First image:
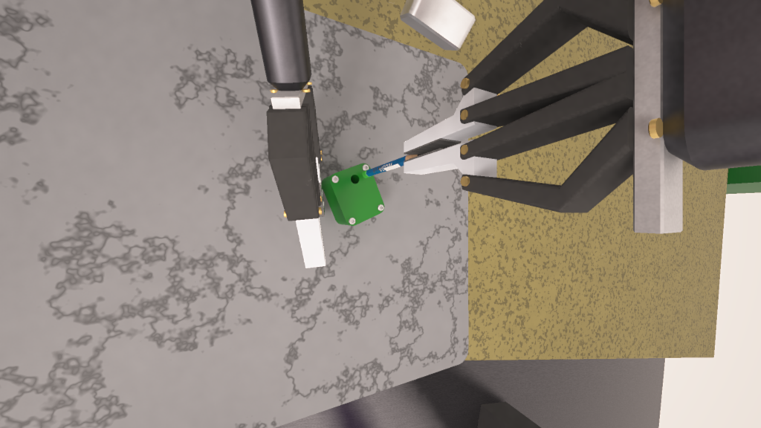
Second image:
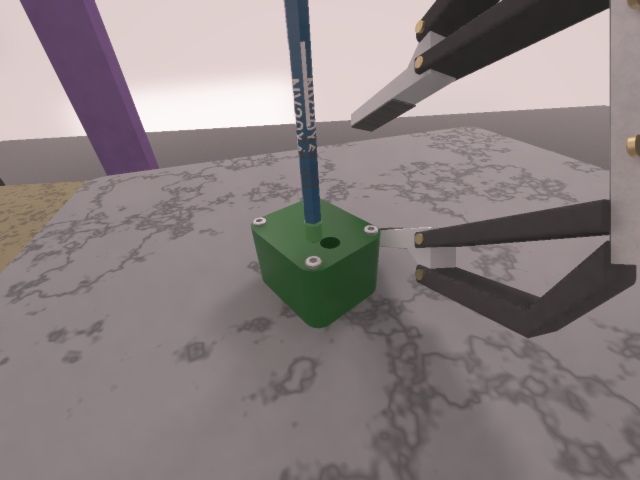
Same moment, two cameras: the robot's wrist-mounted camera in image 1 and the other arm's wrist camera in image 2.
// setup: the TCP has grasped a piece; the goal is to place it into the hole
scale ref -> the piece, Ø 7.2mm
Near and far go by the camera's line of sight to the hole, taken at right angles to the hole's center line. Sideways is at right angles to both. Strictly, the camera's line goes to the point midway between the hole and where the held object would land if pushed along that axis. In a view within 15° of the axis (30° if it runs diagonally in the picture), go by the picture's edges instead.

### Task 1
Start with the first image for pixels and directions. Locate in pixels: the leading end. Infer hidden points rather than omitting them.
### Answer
(365,174)
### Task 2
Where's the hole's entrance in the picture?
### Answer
(355,179)
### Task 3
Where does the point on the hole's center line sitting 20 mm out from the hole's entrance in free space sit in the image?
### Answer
(362,176)
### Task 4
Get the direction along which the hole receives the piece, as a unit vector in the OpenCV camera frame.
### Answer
[-0.45, 0.00, 0.89]
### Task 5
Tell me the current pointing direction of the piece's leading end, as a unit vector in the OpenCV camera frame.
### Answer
[-0.45, 0.00, 0.89]
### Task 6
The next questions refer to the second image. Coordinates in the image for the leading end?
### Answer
(314,239)
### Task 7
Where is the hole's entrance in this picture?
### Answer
(330,242)
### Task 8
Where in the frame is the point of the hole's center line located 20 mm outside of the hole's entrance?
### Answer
(328,202)
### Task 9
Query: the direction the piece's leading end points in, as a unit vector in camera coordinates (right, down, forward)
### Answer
[0.04, 0.81, 0.58]
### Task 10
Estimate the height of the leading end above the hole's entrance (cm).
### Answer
0.67 cm
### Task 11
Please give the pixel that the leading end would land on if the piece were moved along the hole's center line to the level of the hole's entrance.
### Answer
(315,252)
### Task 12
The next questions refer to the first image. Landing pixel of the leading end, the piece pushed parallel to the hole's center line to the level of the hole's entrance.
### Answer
(362,175)
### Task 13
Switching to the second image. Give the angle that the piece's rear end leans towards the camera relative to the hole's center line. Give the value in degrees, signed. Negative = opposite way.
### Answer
0.0
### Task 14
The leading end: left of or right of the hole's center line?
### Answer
Left
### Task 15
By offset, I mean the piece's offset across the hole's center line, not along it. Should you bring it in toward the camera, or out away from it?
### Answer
Out away from it
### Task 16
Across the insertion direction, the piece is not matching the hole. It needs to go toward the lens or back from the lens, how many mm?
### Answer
Back from the lens, 6.4 mm.
